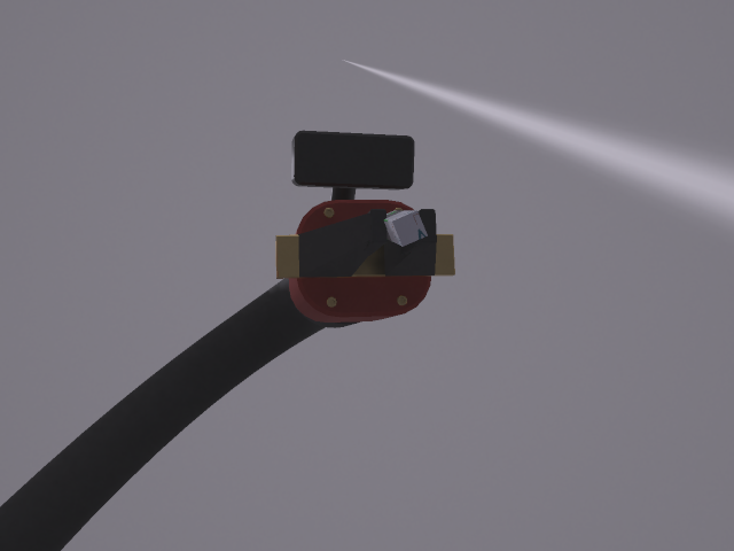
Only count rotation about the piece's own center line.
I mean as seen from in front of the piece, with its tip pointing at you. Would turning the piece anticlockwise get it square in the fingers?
No
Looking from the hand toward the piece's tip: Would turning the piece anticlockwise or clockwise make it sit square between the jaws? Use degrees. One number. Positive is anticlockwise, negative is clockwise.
23
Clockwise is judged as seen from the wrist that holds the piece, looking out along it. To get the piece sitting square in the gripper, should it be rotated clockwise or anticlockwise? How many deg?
Anticlockwise, 23 degrees
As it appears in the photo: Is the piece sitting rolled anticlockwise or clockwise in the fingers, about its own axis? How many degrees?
Anticlockwise, 23 degrees
